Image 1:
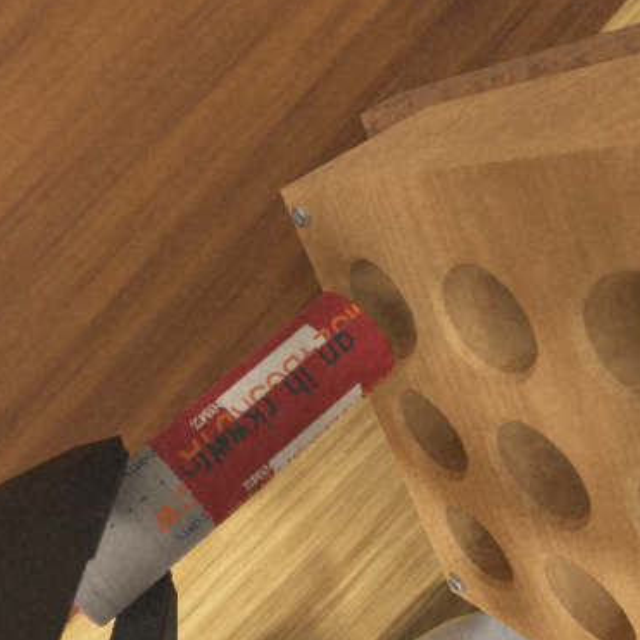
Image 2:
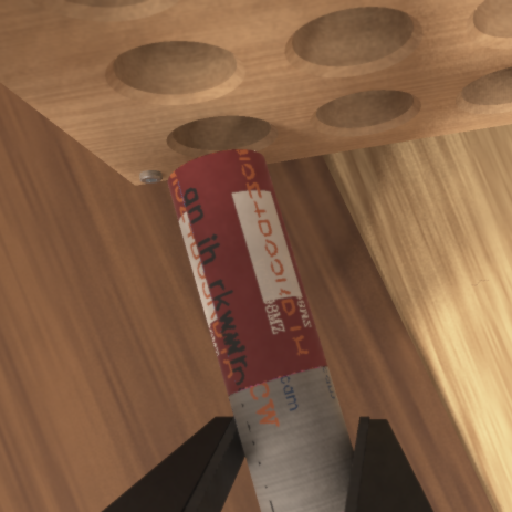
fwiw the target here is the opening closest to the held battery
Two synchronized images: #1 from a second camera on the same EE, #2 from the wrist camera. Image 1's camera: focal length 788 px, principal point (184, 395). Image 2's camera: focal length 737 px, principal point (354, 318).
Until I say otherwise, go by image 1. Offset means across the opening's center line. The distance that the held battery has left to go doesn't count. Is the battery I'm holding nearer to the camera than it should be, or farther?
It's nearer than it should be.
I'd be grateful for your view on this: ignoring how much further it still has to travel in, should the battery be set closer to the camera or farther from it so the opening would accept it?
farther
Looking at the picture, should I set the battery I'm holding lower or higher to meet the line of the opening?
higher
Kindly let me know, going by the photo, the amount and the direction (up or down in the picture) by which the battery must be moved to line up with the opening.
Up, 1.8 mm
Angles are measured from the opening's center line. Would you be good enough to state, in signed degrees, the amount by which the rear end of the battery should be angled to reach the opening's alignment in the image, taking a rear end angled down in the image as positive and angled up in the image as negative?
-9°
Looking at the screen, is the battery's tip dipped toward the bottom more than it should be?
No
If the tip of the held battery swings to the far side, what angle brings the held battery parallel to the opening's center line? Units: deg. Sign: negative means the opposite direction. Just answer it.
4
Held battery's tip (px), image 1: (358, 332)
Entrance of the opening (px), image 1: (376, 308)
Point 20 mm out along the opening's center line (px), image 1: (288, 363)
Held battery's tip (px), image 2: (216, 170)
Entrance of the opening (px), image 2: (223, 138)
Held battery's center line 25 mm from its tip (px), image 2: (254, 298)
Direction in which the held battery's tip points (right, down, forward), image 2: [-0.30, -0.95, 0.13]
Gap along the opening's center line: 8.4 mm
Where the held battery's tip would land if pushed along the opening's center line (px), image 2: (211, 126)
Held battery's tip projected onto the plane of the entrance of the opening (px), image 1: (396, 308)
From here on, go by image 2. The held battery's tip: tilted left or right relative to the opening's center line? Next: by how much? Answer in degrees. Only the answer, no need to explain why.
9 degrees left
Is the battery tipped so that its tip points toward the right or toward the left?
Its tip points toward the left.
